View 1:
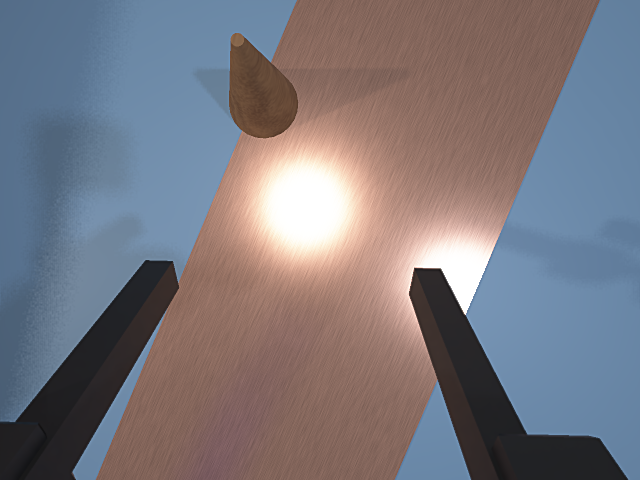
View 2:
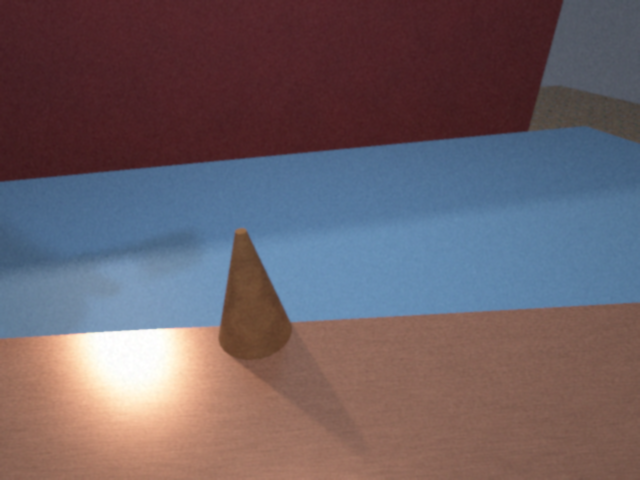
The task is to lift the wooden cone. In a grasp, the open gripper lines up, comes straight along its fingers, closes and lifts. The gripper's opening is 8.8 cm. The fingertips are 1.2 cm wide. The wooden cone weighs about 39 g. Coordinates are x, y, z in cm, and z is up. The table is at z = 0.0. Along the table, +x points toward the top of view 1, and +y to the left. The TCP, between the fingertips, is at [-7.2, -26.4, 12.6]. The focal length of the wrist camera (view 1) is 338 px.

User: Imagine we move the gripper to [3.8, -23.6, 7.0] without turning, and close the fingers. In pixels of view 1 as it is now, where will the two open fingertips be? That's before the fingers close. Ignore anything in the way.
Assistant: [168, 58] and [332, 63]

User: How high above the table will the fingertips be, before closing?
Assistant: 7.0 cm

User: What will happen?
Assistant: It's held firmly, and lifts cleanly.

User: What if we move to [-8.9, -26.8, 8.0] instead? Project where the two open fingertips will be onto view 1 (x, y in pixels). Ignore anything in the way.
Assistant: [222, 296] and [394, 300]

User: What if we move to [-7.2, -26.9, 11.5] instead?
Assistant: [201, 271] and [417, 277]

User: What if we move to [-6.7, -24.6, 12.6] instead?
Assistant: [129, 260] and [365, 266]

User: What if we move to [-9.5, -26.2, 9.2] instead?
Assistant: [202, 314] and [386, 319]
